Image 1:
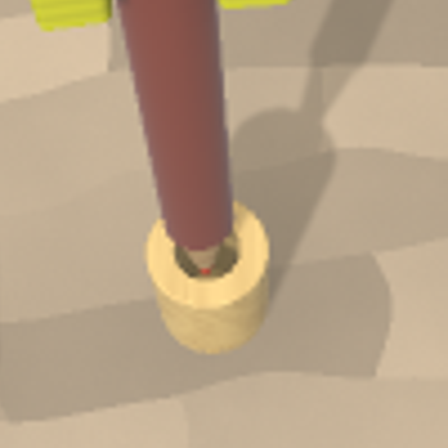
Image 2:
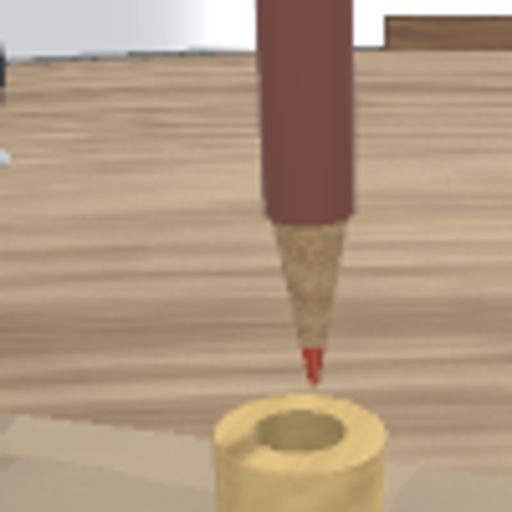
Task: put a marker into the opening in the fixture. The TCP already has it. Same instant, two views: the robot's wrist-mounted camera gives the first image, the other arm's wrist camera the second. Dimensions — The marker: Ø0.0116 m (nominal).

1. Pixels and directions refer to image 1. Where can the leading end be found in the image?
(206, 272)

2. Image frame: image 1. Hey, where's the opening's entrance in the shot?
(206, 249)

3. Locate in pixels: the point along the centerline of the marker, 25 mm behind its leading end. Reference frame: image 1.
(198, 219)

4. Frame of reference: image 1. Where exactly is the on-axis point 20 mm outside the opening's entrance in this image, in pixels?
(202, 214)

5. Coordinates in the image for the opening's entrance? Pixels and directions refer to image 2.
(299, 431)

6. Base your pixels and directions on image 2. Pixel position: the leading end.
(314, 384)

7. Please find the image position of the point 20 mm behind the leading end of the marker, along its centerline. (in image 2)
(310, 245)

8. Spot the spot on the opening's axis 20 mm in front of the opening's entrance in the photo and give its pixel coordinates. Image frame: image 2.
(297, 288)

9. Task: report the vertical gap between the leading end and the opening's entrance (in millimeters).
4

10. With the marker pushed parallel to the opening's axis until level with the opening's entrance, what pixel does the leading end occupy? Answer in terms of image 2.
(314, 412)

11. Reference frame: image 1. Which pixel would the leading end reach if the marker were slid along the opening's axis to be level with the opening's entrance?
(207, 279)

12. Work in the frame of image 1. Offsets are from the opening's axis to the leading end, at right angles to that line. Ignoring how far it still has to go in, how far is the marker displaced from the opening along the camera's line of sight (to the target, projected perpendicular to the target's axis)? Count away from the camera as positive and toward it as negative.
-6 mm

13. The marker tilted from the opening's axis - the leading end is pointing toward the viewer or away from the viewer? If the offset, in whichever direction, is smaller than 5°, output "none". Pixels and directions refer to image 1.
none
